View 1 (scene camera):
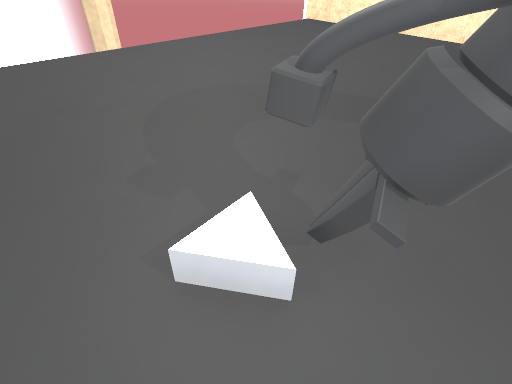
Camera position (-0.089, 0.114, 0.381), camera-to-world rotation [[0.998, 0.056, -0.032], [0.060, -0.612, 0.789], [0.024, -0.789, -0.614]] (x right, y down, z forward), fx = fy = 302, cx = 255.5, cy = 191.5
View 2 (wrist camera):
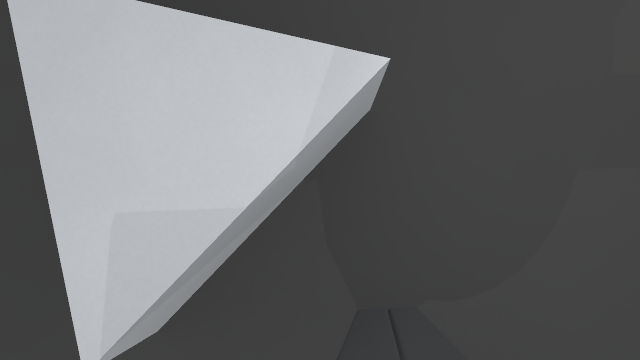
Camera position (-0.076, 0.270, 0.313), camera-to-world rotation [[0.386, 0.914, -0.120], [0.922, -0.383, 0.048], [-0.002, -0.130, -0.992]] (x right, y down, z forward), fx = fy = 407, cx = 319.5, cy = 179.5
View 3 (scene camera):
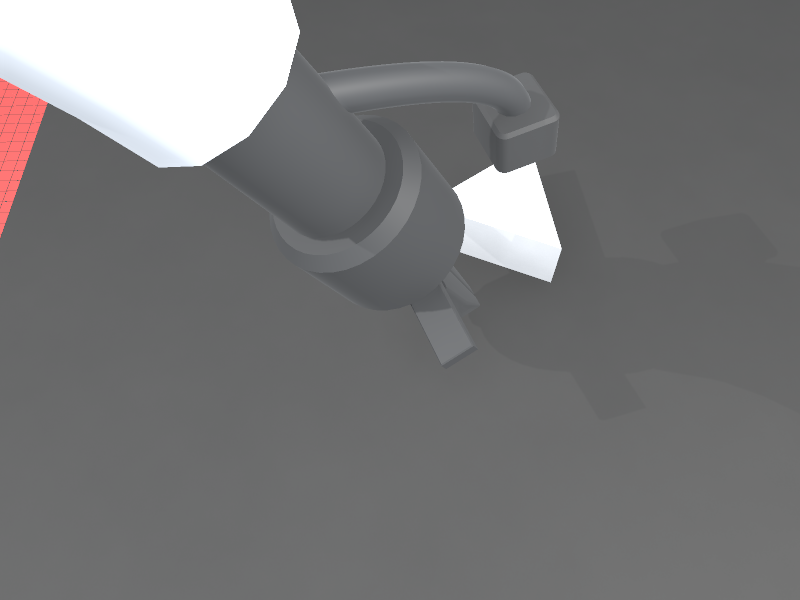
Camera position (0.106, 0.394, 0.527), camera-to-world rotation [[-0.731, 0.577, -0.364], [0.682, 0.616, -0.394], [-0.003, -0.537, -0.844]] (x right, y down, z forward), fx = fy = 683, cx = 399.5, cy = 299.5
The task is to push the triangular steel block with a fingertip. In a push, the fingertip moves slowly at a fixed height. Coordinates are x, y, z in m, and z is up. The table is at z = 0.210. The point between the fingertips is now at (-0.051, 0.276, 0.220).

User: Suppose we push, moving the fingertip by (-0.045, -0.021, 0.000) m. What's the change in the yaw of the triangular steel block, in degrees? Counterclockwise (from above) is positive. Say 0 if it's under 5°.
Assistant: 0

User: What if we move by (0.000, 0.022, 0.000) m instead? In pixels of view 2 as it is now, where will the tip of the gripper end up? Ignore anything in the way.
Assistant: (478, 289)
